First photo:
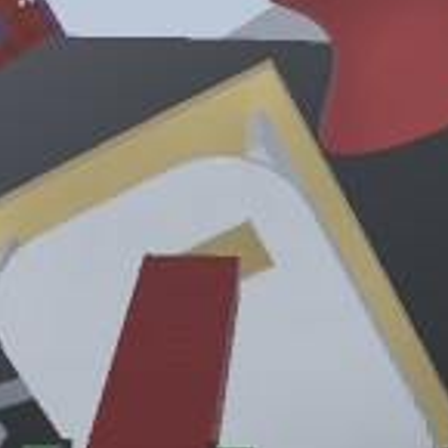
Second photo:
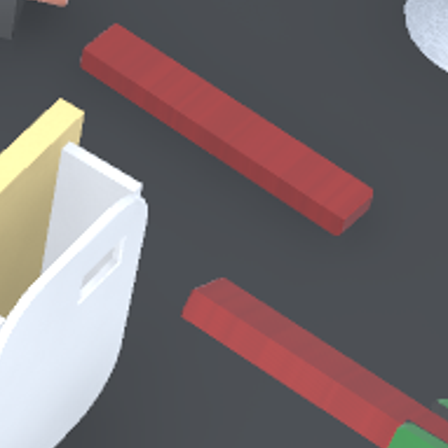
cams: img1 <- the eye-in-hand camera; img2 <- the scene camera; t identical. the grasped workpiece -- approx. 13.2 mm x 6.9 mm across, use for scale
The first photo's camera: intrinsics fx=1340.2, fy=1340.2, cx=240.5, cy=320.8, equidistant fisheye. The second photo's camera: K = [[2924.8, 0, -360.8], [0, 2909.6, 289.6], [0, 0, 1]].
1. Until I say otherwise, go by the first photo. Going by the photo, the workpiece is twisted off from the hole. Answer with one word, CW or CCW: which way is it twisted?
CW

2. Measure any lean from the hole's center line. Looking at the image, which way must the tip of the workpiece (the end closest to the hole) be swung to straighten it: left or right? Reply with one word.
left

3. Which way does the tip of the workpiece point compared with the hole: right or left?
Right

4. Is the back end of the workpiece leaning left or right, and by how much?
Left, 2°

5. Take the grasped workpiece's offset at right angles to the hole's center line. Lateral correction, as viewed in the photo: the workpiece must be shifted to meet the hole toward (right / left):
Right

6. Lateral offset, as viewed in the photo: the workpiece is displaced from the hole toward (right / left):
Left

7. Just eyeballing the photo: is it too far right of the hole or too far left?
It's too far left.

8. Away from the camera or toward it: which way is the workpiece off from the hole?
toward
